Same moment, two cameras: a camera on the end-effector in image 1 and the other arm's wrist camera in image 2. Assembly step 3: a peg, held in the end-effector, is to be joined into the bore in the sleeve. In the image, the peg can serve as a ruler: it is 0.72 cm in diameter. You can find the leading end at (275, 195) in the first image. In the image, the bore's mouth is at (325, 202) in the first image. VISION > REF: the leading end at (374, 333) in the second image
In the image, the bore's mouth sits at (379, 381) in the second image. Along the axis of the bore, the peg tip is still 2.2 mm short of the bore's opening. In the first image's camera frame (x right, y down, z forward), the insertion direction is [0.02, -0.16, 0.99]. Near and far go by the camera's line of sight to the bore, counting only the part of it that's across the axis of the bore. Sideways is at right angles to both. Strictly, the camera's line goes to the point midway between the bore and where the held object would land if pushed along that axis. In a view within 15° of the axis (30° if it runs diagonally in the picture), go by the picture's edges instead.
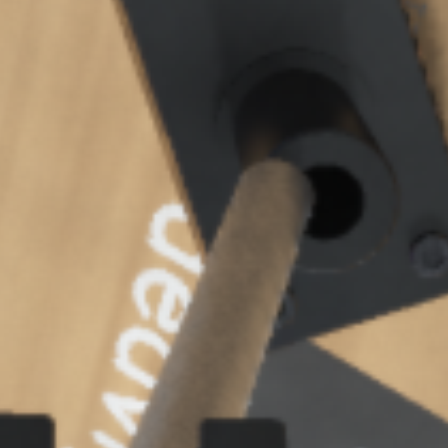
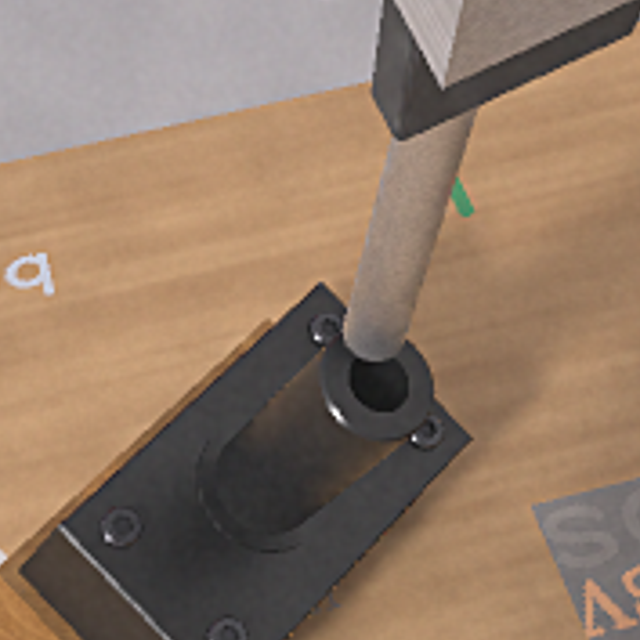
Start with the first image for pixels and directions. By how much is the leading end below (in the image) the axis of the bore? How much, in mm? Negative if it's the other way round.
-1.1
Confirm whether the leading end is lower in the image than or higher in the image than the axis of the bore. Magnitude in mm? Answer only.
1.1 mm higher
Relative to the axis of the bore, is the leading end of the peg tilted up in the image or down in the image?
Up
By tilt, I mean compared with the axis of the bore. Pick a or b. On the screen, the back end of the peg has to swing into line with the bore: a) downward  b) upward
b
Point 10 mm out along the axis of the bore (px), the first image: (335, 226)
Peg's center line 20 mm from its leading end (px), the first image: (241, 287)
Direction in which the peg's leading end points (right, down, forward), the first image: [0.23, -0.33, 0.91]
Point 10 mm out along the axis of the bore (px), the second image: (415, 349)
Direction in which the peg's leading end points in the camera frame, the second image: [-0.13, 0.51, 0.85]
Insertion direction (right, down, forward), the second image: [-0.38, 0.41, 0.83]
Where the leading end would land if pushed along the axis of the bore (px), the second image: (366, 340)
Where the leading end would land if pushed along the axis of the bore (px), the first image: (273, 190)
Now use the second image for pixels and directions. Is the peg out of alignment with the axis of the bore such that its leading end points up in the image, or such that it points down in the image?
Down
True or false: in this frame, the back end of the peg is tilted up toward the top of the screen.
True
